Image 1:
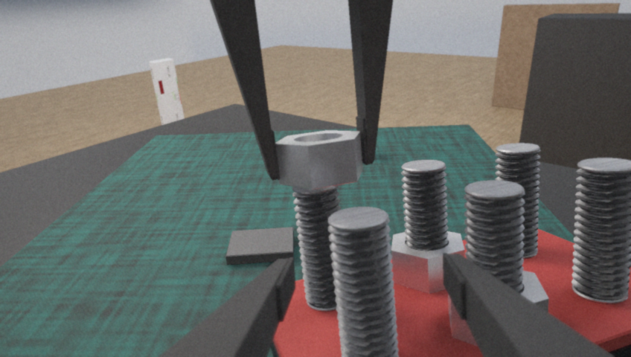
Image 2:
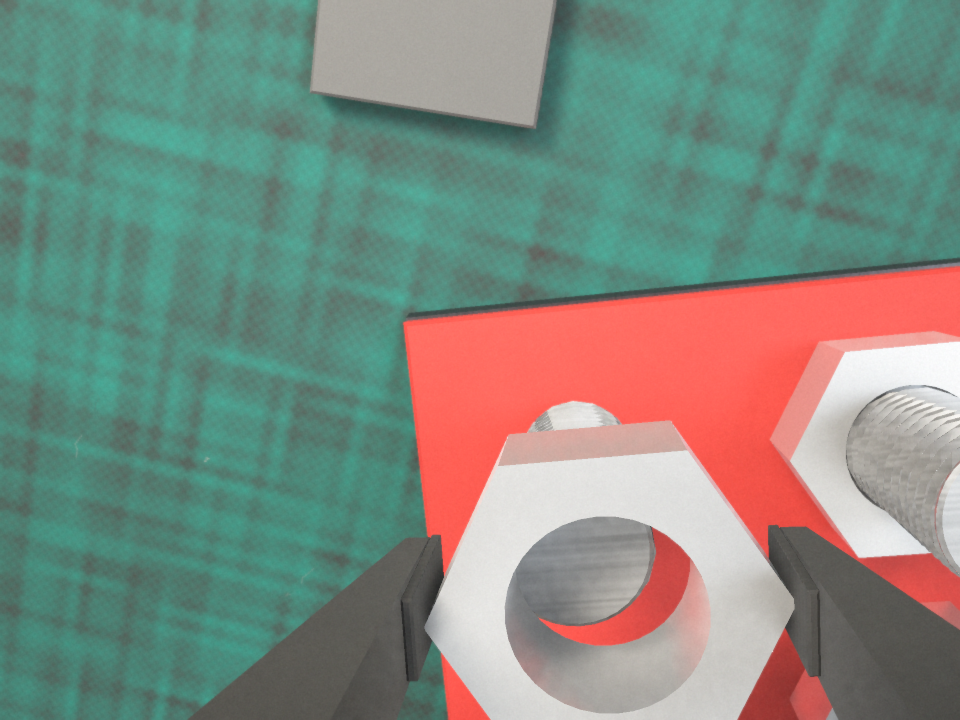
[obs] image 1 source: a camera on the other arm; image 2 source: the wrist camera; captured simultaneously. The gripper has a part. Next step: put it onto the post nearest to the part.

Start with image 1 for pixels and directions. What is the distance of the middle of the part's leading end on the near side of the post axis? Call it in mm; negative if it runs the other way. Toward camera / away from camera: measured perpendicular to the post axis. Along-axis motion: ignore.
-0.3
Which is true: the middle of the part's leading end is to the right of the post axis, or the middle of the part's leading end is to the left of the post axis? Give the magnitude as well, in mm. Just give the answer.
4.0 mm right
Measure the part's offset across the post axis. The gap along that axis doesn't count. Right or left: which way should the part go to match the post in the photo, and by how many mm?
Left, 4.0 mm
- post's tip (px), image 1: (314, 184)
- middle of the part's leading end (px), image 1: (322, 177)
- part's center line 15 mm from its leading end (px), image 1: (319, 148)
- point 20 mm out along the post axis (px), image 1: (310, 145)
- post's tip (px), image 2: (573, 550)
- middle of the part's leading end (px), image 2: (601, 561)
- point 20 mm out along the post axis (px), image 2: (571, 600)
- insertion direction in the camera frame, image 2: [0.11, -0.11, 0.99]
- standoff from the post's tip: 3.2 mm
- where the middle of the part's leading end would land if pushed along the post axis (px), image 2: (601, 554)
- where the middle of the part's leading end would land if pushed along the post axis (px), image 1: (322, 183)
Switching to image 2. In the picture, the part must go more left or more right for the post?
More left
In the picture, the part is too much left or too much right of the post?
Too much right
